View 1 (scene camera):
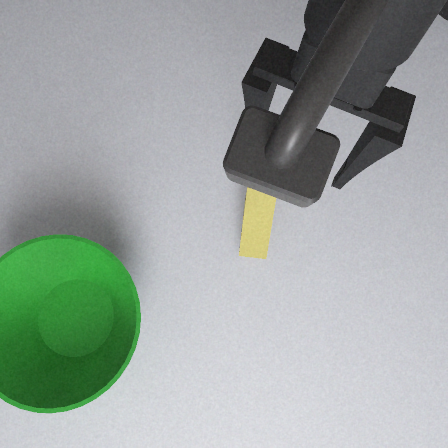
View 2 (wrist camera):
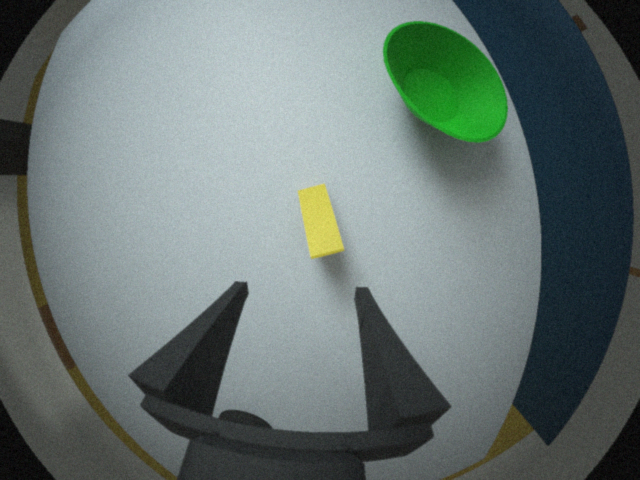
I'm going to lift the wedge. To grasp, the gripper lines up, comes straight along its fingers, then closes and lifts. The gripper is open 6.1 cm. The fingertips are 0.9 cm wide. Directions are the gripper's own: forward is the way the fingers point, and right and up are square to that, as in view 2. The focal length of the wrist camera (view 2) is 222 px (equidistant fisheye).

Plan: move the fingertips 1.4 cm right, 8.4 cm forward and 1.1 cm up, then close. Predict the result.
It's held firmly, and lifts cleanly.
